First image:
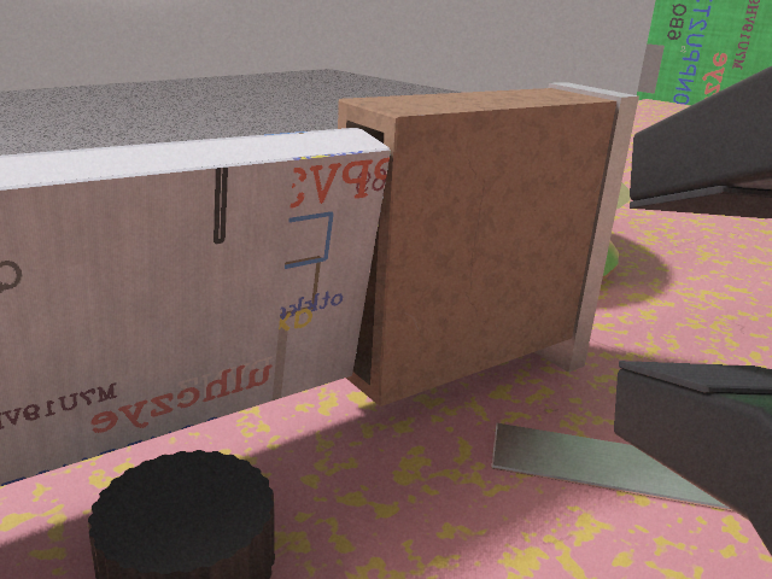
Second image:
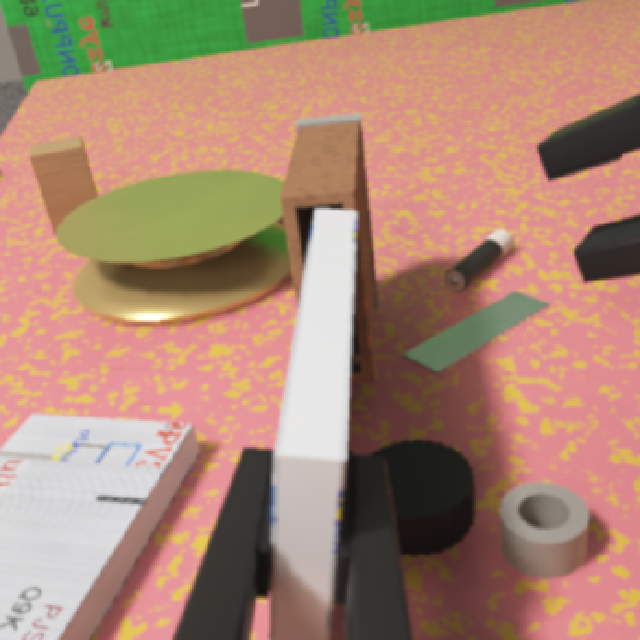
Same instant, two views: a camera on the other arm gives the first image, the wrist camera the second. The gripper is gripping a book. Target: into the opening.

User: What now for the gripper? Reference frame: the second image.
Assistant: Turn the book 10° counterclockwise, as seen from its back end. Then push it straight in.
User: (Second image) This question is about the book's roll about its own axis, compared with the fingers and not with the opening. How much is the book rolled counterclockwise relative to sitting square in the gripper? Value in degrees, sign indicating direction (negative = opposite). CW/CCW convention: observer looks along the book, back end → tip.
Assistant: 0
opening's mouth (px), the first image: [358, 258]
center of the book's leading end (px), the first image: [355, 260]
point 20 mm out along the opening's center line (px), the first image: [278, 275]
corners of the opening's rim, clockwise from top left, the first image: [346, 119], [384, 132], [370, 385], [338, 360]
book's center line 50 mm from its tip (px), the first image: [126, 307]
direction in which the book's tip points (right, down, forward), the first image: [0.81, -0.20, 0.56]
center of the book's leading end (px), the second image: [330, 297]
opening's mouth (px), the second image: [330, 295]
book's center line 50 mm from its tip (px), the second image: [320, 391]
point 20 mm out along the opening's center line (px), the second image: [326, 328]
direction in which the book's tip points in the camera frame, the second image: [0.03, -0.52, 0.85]
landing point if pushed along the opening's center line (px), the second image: [330, 295]
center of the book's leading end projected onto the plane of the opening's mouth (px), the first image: [358, 259]
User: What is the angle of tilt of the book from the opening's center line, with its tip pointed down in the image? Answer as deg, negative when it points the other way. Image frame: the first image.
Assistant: 0
